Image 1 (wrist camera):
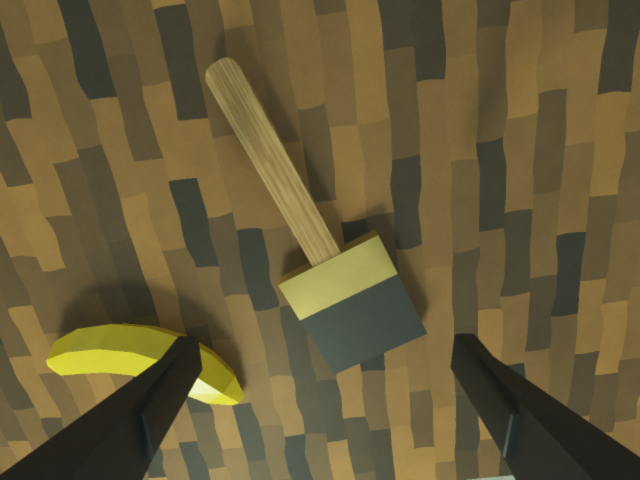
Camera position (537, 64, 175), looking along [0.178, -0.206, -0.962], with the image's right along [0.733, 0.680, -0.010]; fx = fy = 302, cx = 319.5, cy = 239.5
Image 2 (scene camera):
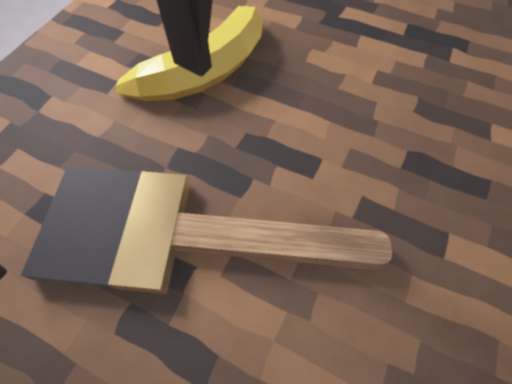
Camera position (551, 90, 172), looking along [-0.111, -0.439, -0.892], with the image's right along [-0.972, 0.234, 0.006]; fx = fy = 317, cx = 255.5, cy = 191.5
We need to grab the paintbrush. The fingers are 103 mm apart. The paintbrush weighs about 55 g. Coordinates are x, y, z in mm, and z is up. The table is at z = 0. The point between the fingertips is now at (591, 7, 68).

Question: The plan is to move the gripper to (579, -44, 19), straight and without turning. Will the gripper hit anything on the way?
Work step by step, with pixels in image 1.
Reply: Path of the gripper's tip: (325, 352) to (251, 342)
Height above the table: 68 mm to 19 mm
After 63 mm, a finger hits the banana at (157, 357).
Answer: Yes.

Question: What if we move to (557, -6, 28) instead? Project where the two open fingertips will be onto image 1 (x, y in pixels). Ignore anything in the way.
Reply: (164, 282) and (359, 280)

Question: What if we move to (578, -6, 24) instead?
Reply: (198, 303) and (384, 301)

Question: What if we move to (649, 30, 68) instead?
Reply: (341, 399) and (583, 398)

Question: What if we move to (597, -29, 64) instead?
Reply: (166, 404) and (393, 403)

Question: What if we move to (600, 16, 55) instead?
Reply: (240, 334) and (469, 333)

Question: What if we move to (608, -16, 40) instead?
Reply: (221, 365) and (417, 364)

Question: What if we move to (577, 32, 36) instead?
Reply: (233, 263) and (444, 261)
